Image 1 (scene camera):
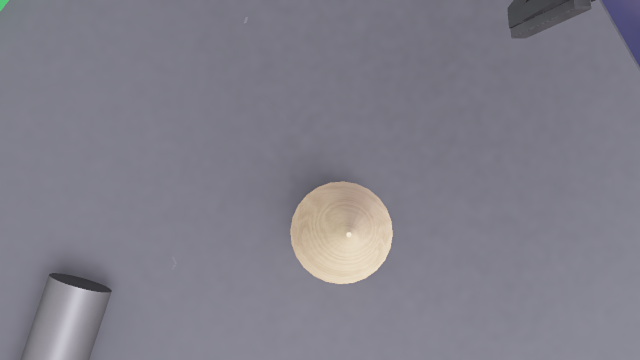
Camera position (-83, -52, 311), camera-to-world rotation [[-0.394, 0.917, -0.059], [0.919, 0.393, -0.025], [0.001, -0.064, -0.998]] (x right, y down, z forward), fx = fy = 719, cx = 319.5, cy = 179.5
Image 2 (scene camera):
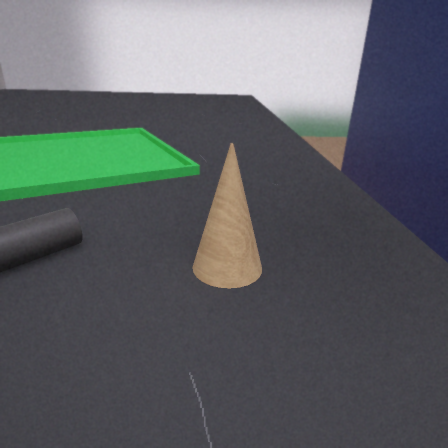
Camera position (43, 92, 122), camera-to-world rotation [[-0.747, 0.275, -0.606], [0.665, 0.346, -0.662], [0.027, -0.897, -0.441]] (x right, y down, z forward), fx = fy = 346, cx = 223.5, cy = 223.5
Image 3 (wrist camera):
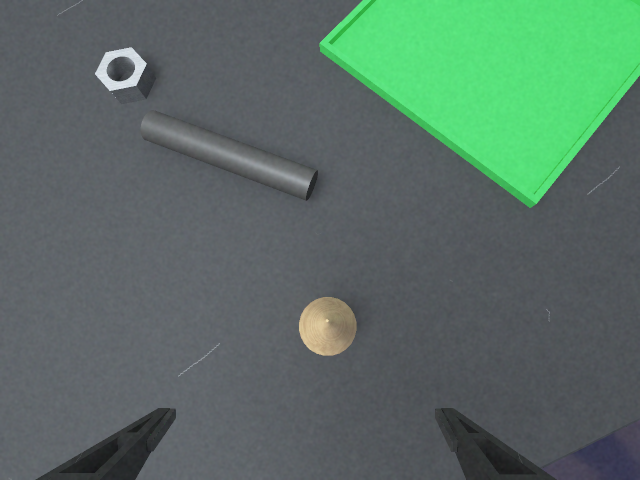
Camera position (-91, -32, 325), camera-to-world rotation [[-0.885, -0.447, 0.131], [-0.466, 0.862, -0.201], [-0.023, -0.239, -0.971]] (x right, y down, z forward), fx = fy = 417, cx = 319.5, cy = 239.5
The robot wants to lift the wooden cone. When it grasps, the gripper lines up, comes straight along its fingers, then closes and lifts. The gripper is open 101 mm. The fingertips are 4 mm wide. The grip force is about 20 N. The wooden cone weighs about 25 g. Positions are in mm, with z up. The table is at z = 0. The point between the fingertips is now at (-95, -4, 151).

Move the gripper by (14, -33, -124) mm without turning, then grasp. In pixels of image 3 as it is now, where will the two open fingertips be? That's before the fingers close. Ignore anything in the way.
(248, 329) and (392, 328)

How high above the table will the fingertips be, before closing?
27 mm

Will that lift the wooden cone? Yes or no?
Yes
